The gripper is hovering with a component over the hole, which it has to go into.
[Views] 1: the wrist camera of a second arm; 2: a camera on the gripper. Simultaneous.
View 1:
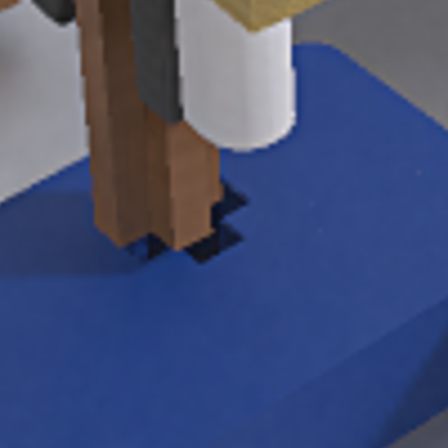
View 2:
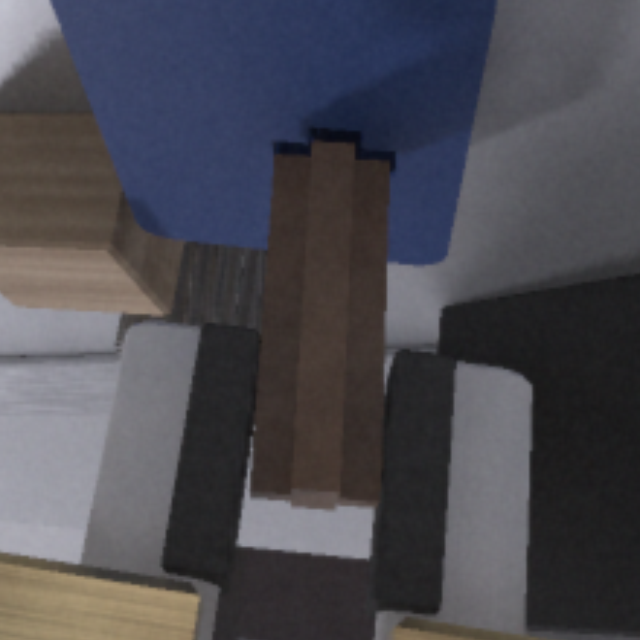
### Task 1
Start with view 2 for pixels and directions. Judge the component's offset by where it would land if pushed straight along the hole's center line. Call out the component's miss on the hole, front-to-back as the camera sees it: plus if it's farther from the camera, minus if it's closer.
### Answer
-2.7 mm

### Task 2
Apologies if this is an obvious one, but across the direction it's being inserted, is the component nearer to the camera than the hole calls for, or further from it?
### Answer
nearer

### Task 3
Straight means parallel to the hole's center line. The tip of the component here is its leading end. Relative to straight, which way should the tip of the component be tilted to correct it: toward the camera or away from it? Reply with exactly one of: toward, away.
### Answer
away

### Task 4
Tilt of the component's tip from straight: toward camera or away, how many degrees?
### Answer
Toward, 3°

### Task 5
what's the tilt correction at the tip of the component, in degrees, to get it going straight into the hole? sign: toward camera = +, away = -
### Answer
-3°

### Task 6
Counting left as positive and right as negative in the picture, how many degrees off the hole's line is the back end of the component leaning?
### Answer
-4°

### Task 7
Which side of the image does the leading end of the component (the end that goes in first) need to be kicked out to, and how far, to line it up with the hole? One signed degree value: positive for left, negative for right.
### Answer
-4°
